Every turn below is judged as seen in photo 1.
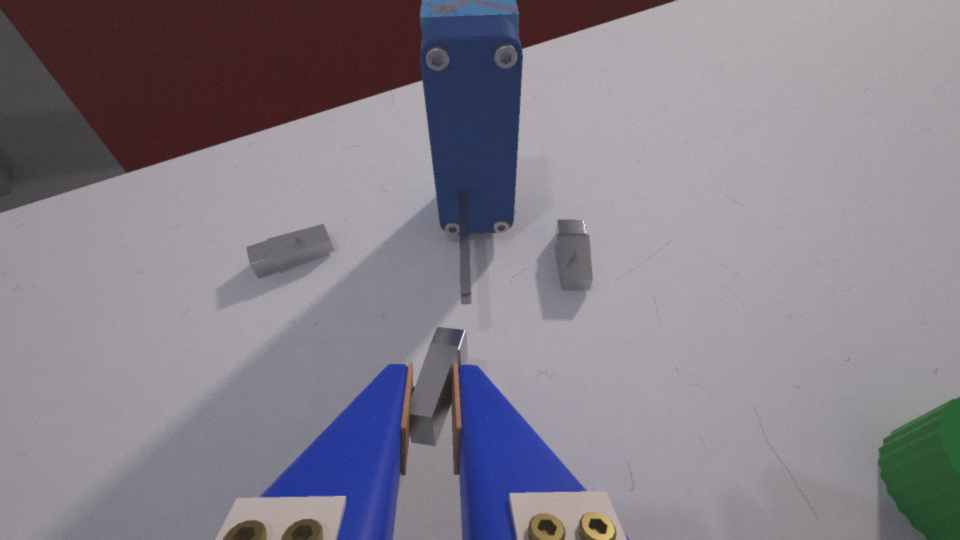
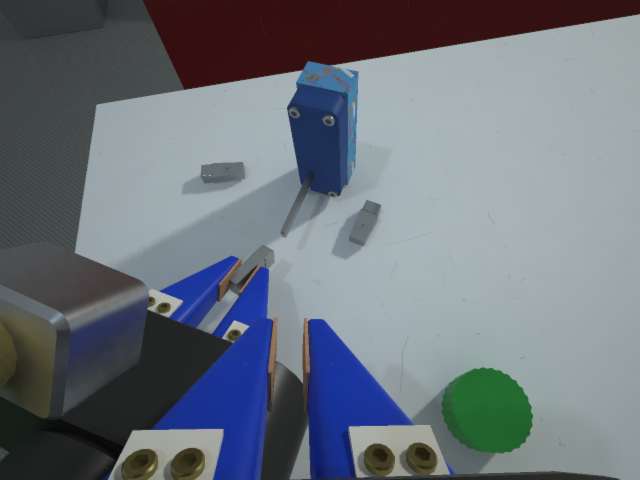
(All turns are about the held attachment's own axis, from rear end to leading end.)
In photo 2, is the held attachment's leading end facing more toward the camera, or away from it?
Away
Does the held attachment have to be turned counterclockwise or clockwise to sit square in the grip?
Clockwise
